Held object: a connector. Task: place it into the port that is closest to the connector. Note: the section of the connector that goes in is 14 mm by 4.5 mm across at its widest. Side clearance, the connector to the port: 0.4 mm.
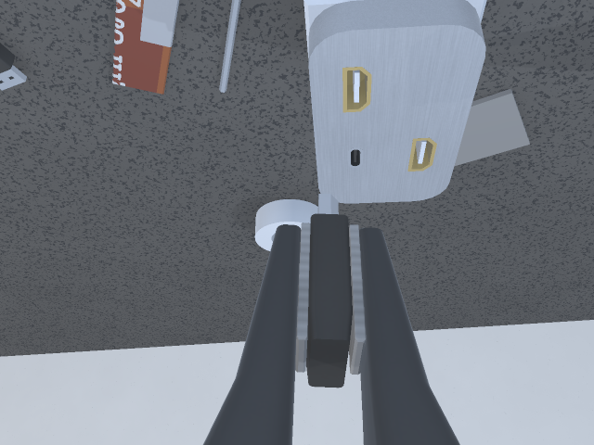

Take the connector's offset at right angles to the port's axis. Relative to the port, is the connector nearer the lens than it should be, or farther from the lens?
Farther

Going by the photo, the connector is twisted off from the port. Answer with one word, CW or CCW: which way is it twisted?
CW

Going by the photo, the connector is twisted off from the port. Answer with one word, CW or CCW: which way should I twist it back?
CCW

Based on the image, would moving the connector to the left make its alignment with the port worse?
Yes

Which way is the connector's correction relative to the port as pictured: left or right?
Right

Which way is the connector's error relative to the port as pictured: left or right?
Left

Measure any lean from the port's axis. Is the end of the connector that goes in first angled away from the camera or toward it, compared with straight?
away

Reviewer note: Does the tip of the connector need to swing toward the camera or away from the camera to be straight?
The tip needs to swing 17° toward the camera.
